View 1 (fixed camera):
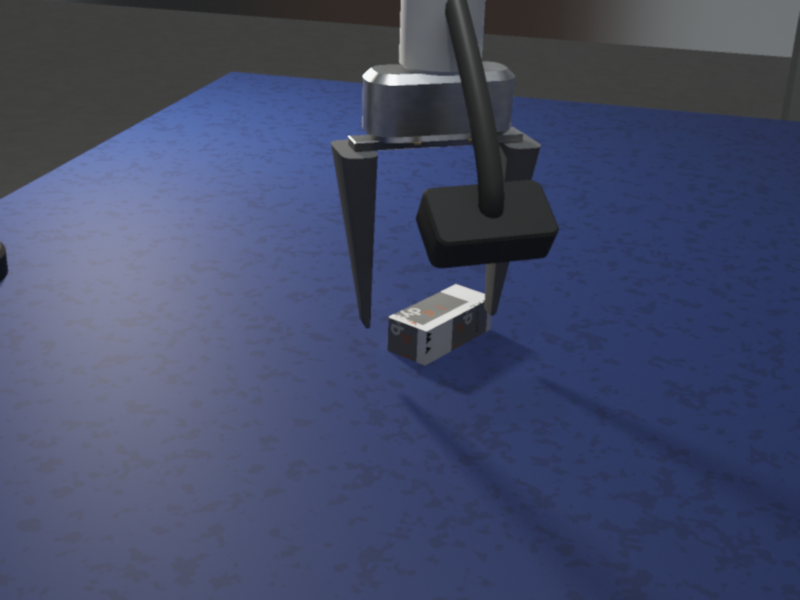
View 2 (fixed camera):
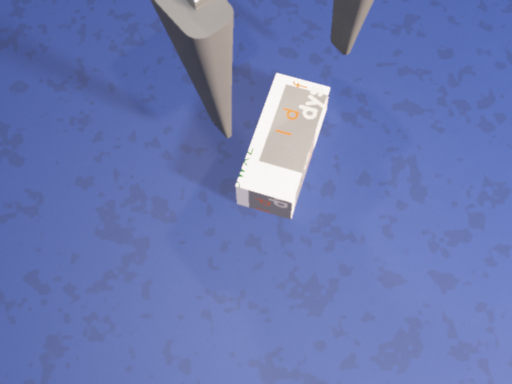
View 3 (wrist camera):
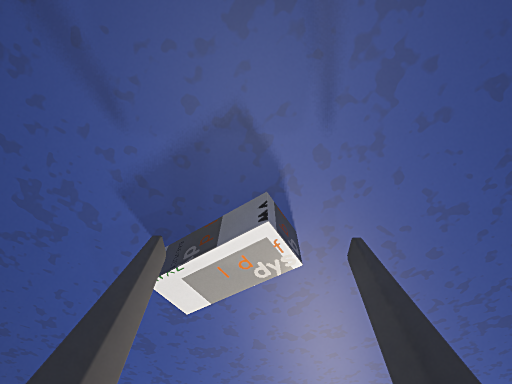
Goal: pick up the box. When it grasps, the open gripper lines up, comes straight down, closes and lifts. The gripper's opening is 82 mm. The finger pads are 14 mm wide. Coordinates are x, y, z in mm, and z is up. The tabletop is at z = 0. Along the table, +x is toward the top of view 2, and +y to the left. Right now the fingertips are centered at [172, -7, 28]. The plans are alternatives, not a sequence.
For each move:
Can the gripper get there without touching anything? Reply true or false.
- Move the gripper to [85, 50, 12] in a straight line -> false
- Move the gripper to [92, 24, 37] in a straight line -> true
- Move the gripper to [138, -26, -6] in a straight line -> false
